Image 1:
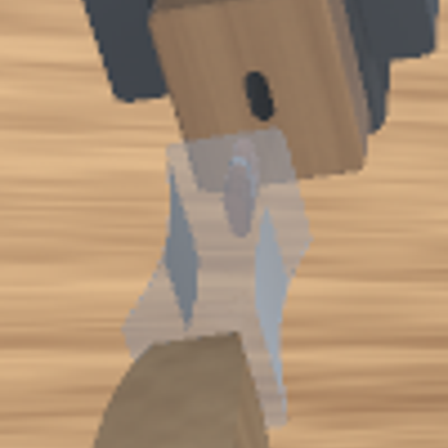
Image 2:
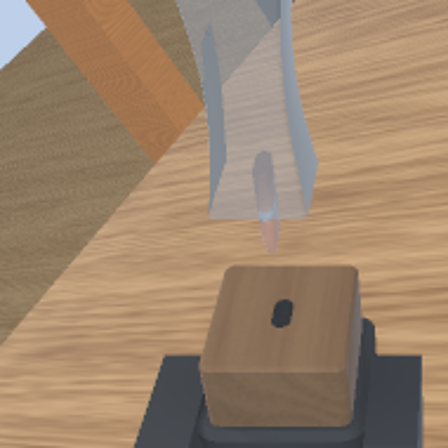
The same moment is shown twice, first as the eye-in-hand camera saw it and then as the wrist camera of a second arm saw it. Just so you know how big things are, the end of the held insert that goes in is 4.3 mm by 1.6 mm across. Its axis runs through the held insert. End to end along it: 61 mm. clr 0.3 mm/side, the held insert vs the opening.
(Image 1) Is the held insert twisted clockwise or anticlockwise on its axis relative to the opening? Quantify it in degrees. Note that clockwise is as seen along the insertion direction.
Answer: 0°
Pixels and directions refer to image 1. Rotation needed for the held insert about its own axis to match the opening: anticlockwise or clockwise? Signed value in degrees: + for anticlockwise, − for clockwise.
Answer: 0
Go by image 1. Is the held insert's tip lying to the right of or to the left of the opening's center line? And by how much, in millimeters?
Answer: 0 mm
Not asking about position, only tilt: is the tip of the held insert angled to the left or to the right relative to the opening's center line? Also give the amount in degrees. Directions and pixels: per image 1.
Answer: 0°
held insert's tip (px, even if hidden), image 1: (249, 149)
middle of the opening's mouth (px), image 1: (259, 96)
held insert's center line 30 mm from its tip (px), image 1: (209, 358)
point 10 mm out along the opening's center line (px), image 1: (248, 154)
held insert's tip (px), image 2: (273, 247)
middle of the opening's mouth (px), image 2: (282, 313)
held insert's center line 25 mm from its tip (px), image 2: (243, 25)
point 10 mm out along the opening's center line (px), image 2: (272, 240)
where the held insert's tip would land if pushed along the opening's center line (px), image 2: (282, 313)
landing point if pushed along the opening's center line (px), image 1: (259, 96)
